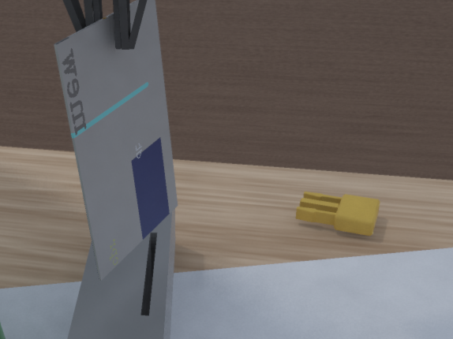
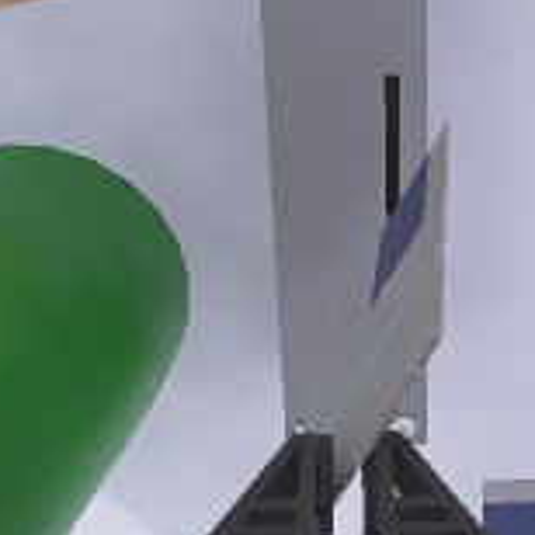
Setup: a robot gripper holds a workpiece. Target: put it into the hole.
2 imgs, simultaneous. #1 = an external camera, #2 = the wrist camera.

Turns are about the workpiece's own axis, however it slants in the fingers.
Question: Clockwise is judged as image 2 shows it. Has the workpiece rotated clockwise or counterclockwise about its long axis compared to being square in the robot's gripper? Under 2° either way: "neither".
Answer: clockwise
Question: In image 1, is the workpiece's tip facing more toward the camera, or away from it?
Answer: away
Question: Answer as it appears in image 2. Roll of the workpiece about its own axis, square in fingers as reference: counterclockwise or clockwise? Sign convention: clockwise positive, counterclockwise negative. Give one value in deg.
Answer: +29
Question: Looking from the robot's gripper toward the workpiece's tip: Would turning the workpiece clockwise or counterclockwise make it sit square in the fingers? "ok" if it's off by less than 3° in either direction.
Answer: counterclockwise
